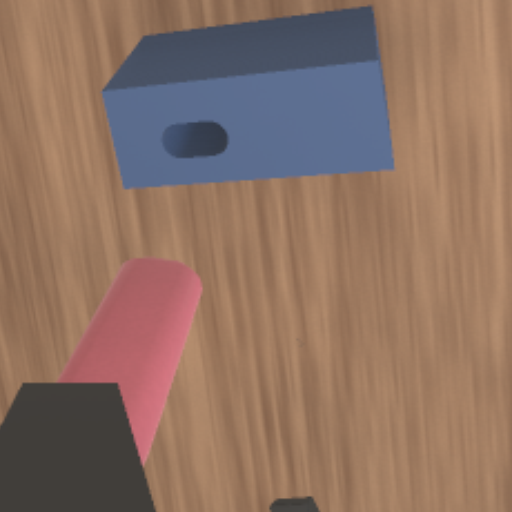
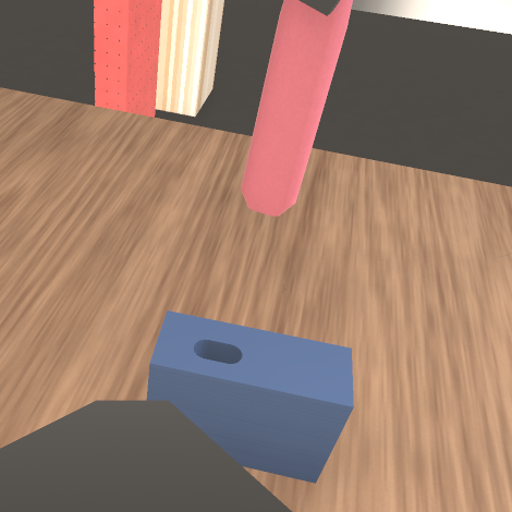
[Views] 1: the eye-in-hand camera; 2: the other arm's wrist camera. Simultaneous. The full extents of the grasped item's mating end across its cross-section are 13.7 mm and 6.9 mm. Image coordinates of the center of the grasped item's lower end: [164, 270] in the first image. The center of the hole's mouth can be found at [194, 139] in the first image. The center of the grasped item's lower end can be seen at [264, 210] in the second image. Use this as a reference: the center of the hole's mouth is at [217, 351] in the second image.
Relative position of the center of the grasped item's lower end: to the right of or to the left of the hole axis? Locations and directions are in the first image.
Right
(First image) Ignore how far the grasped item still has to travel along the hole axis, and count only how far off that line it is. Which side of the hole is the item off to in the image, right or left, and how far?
Right, 3.7 mm
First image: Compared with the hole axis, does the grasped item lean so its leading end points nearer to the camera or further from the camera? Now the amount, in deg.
7° further
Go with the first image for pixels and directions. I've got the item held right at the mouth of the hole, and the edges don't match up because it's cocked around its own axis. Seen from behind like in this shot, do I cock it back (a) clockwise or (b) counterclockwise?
b
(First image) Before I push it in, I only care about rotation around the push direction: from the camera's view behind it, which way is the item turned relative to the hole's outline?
Clockwise
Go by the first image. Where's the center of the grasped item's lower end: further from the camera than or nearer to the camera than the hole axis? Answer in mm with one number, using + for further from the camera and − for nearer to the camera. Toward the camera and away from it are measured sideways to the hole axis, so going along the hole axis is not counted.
-2.0
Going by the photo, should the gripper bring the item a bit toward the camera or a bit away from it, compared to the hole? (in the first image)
A bit away from the camera, 2.0 mm.
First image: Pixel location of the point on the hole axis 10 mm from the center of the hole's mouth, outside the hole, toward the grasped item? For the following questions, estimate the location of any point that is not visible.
[186, 159]
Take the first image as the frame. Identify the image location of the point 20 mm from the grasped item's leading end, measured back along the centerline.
[135, 335]
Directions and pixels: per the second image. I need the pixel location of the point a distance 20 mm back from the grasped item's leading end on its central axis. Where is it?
[285, 127]
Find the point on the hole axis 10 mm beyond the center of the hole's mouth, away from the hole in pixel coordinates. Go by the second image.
[222, 328]
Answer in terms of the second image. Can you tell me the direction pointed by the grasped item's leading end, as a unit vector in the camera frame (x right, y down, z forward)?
[-0.13, 0.79, 0.60]
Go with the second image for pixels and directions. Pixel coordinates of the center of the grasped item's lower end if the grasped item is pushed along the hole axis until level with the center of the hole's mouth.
[231, 354]
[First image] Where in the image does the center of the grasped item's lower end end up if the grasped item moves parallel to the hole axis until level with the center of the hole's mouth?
[212, 138]
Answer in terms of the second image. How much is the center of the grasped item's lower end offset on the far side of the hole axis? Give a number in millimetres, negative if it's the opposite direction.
-0.1
